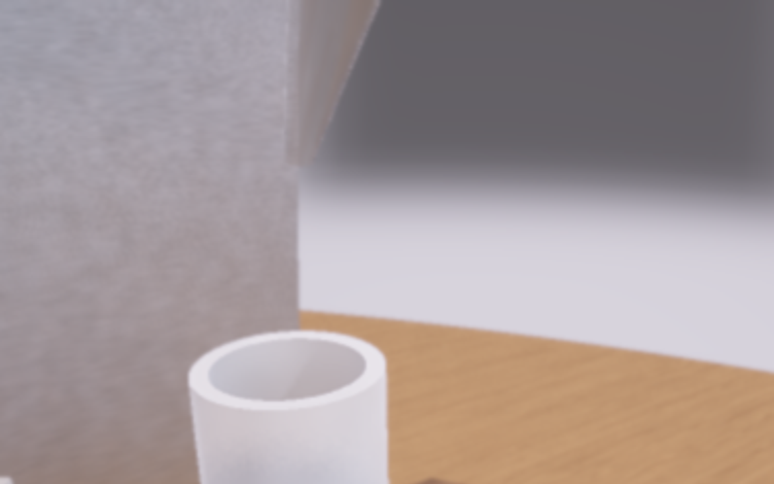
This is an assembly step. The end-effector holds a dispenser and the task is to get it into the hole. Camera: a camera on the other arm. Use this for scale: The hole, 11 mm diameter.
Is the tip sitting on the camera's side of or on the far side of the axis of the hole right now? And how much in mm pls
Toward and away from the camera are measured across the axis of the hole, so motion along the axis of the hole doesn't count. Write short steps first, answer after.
Tip at [297, 160], hole at [286, 367]
Gap along the axis ≈ 15.3 mm
Pushed straight in, it lands at [307, 388]
Its miss has a component of 22.0 px towards the camera
Scale that way ≈ 5.9 px/mm
Offset = 22.0 / 5.9 = 3.7 mm
Answer: camera's side, 3.7 mm
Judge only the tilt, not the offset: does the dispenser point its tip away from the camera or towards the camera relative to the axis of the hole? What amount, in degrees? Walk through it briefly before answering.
If it were straight, the dispenser would be seen about 78° from end-on
It's seen about 69° from end-on
Its back end leans 78 - 69 = 9° towards the camera, so its tip points away from the camera
Answer: away, 9°
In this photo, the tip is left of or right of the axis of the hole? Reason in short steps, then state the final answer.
Tip at [297, 160], hole at [286, 367]
Gap along the axis ≈ 15.3 mm
Pushed straight in, it lands at [307, 388]
Its miss has a component of 19.6 px right
Scale that way ≈ 14.84 px/mm
Offset = 19.6 / 14.84 = 1.3 mm
Answer: right
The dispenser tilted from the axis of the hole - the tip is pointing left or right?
left
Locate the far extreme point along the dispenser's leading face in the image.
[297, 155]
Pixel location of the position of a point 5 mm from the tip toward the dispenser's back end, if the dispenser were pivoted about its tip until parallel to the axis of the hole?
[295, 80]
